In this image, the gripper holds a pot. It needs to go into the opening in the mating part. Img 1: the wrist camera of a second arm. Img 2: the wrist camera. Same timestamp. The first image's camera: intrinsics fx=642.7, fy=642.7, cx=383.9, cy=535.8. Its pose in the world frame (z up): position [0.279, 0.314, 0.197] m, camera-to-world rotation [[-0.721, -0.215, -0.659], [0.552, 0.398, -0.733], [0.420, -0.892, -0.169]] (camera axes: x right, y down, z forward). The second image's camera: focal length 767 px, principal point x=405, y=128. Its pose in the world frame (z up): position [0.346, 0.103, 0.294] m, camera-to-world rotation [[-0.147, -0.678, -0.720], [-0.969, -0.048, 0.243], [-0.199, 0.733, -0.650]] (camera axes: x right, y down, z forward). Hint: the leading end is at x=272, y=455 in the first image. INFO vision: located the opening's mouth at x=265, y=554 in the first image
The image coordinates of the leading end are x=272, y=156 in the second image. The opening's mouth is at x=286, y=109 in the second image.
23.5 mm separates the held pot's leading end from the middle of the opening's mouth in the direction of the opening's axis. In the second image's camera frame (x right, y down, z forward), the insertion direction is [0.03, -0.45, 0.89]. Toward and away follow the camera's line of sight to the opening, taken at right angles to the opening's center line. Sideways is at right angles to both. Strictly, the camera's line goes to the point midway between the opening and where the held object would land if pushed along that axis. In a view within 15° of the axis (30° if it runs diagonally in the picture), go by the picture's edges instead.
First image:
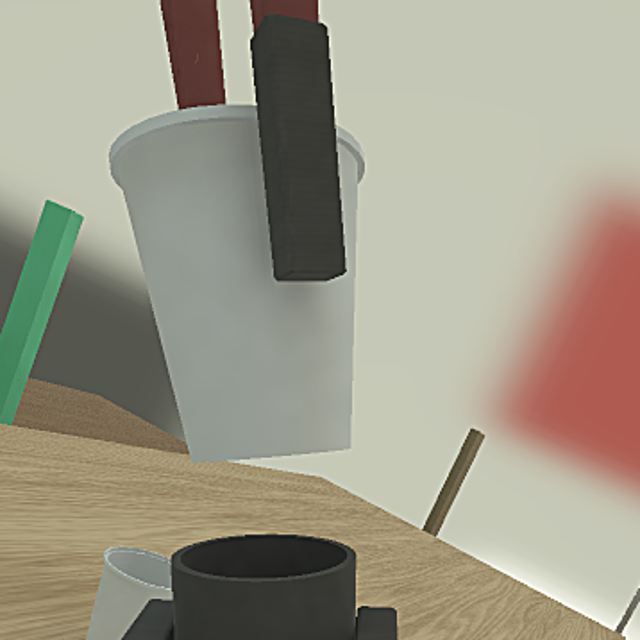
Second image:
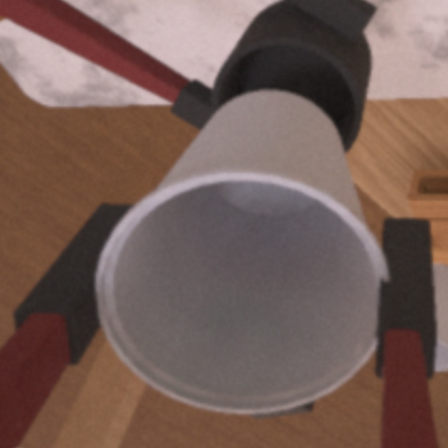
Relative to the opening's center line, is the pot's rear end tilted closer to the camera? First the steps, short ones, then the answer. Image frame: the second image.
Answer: If it were straight, the pot would be seen about 31° from end-on
It's seen about 26° from end-on
Its rear end leans 31 - 26 = 5° closer to the camera, so its leading end points farther from the camera
So: Yes
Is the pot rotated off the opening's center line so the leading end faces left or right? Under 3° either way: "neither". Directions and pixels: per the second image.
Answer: Left
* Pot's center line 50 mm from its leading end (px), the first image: x=247, y=225
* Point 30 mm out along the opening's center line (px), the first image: x=263, y=426
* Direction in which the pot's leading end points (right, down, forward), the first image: [0.08, 0.98, 0.16]
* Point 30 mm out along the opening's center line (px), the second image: x=266, y=161
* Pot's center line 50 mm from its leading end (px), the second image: x=252, y=265
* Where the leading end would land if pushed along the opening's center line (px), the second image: x=287, y=116
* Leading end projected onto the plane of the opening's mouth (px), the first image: x=274, y=553
